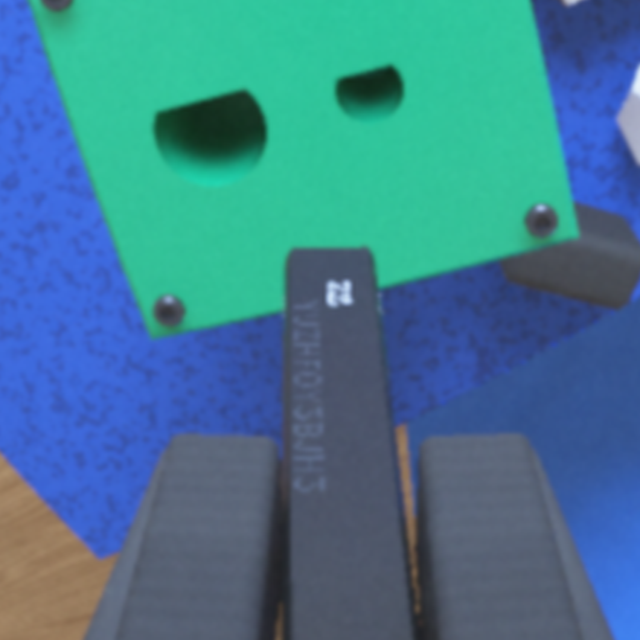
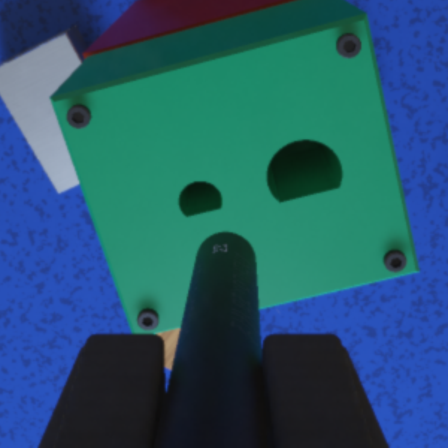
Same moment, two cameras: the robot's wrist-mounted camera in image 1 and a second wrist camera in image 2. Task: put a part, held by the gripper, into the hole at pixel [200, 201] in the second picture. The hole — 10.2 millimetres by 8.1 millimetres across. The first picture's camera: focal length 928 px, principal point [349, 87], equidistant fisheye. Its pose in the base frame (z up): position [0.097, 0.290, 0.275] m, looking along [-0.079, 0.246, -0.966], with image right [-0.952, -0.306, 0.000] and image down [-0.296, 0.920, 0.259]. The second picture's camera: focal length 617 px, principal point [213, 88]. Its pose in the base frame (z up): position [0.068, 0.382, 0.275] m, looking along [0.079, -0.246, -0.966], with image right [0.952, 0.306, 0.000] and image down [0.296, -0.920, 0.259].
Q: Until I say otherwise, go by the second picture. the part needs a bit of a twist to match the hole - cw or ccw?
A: ccw
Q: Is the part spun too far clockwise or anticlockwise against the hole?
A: clockwise
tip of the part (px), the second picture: [226, 261]
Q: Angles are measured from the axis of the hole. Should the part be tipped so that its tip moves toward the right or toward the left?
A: Its tip should move toward the left.
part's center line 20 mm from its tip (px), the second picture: [221, 315]
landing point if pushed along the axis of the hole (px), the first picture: [335, 147]
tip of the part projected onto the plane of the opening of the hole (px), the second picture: [222, 165]
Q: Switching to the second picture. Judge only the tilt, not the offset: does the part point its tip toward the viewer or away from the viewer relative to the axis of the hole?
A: away
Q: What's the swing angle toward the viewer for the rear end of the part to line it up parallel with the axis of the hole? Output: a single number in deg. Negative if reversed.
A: -11
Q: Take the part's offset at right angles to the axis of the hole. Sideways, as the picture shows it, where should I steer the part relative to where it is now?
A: Further left
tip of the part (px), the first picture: [330, 268]
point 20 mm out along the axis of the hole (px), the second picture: [198, 245]
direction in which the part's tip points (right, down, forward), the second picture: [0.05, -0.07, 1.00]
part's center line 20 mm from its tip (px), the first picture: [337, 400]
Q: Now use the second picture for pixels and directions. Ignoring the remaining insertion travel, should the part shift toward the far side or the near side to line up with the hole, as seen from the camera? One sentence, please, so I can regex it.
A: It should shift toward the far side.
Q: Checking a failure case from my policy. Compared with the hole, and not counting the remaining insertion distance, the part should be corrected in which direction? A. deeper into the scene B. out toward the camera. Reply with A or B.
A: A
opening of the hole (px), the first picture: [369, 90]
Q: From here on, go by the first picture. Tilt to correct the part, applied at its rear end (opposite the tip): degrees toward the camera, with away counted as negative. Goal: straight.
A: 11°
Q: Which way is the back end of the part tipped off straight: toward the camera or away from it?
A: The back end is tipped away from the camera.
